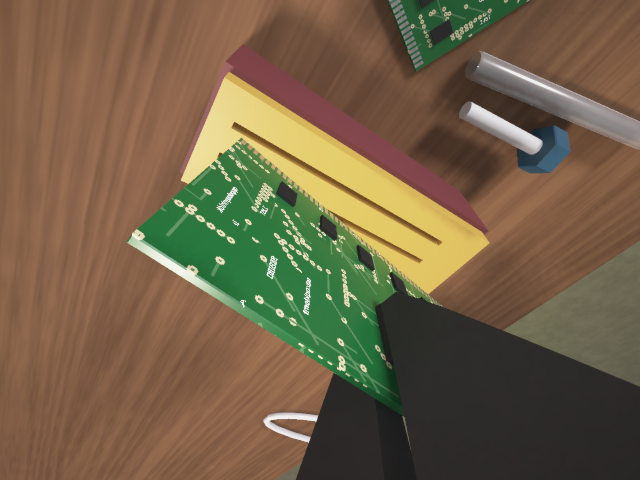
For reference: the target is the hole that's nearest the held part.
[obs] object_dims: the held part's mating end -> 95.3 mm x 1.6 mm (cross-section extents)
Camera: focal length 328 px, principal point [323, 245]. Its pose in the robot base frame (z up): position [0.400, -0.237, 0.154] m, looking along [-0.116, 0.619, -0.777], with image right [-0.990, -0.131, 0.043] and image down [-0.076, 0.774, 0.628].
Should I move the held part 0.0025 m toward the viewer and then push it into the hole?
No. Tilt the held part's tail end 11° away from the viewer, pivoting on its leading end. Roll it 9° anticlockwise, as seen from its tail end. Then make that move, and push it straight in.
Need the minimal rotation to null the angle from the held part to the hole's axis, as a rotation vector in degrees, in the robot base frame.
[-10, -4, 0]
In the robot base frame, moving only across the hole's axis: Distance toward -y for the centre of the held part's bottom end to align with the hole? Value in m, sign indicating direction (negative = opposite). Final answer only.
+0.0022
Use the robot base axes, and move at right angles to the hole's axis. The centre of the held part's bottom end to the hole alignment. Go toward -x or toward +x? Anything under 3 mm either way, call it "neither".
neither
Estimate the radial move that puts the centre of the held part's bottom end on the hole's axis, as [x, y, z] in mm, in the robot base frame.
[1.0, -2.2, 0.0]
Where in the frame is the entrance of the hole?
[351, 192]
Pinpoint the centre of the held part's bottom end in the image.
[362, 242]
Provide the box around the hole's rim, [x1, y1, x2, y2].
[235, 124, 440, 244]
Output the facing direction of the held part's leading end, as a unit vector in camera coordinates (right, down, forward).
[0.00, -0.48, 0.88]
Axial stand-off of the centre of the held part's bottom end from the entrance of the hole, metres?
0.0273 m
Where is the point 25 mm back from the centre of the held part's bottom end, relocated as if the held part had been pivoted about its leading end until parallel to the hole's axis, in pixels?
[375, 301]
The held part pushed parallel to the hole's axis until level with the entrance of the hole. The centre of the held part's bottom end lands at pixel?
[353, 198]
